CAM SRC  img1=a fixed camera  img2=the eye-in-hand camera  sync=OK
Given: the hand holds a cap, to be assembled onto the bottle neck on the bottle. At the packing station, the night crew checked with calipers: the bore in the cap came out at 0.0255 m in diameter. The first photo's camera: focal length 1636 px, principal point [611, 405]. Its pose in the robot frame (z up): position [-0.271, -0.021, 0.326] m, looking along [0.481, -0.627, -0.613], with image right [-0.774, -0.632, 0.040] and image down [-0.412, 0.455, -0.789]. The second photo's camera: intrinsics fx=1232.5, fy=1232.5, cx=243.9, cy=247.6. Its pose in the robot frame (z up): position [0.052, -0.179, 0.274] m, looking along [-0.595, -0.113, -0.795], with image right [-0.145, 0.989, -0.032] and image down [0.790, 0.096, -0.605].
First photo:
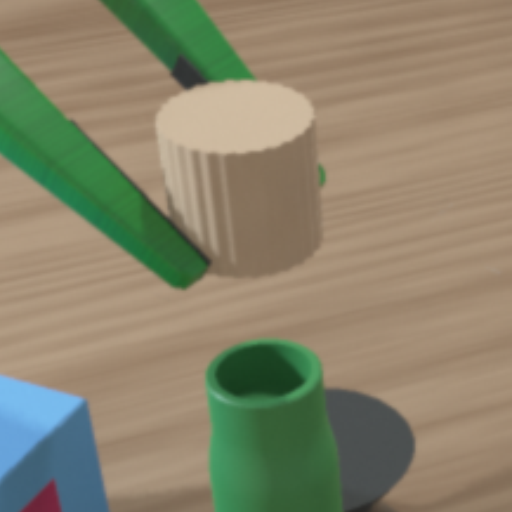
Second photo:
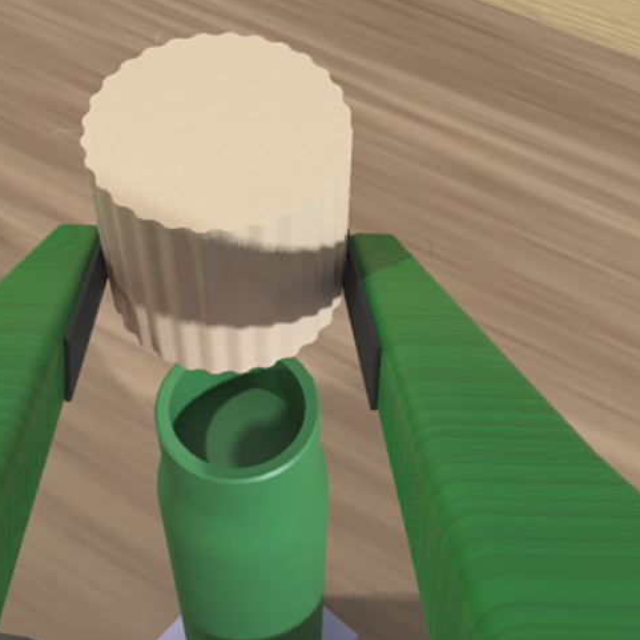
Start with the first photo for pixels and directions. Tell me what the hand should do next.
It's lined up and straight, so guide it straight on.
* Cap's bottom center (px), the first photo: [249, 237]
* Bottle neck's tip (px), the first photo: [263, 370]
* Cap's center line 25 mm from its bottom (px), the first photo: [237, 128]
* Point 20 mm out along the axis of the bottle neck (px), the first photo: [255, 294]
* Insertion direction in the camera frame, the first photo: [-0.04, 0.79, 0.61]
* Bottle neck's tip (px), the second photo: [237, 406]
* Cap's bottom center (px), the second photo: [227, 273]
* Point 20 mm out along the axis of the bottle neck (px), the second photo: [231, 333]
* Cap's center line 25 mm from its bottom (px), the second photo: [217, 142]
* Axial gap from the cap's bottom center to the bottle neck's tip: 34 mm
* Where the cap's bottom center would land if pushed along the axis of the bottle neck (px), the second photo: [237, 405]
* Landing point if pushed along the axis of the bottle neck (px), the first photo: [264, 371]
